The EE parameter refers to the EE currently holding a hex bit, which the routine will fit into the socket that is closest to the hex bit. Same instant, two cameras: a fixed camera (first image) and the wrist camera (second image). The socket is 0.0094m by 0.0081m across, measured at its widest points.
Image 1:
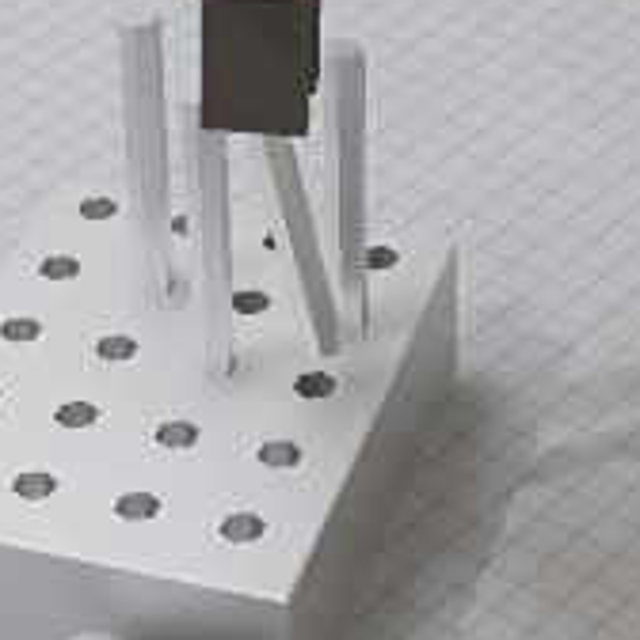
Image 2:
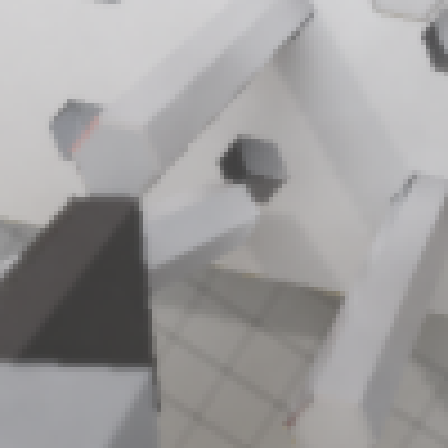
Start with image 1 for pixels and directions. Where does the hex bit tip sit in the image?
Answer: [324, 348]

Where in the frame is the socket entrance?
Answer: [314, 385]

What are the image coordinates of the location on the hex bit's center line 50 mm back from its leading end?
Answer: [270, 146]

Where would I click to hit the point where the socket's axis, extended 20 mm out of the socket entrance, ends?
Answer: [312, 305]

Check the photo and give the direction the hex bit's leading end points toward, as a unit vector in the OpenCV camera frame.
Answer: [0.22, 0.84, 0.50]

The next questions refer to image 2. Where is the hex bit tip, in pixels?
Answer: [227, 212]

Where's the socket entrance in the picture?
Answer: [252, 169]

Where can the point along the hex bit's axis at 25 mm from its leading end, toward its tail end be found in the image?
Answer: [163, 242]

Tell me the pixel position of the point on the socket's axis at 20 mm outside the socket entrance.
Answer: [213, 220]

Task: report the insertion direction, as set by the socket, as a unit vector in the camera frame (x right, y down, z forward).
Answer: [0.03, -0.25, 0.97]

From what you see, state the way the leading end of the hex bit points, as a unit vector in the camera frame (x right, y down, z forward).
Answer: [0.06, -0.06, 1.00]

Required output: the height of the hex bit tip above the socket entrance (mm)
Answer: 10.1 mm

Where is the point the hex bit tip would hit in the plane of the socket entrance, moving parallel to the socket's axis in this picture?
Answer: [246, 187]

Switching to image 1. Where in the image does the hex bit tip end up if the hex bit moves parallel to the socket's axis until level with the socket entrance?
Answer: [325, 388]

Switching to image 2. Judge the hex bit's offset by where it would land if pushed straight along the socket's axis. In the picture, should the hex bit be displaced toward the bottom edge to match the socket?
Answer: No

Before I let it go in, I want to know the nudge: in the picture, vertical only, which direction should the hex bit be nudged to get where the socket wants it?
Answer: Up

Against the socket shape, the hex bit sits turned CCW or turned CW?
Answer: CCW

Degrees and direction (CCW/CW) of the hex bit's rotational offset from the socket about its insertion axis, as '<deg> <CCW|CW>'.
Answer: 11 CCW

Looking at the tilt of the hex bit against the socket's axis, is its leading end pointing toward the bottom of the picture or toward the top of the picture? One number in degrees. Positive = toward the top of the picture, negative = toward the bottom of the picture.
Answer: -11

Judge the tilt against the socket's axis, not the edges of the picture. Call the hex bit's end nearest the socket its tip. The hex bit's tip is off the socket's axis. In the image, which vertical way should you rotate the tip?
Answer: Up

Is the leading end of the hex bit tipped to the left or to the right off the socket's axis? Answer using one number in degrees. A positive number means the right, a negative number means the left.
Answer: 2

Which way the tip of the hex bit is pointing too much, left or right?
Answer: It points too much to the right.
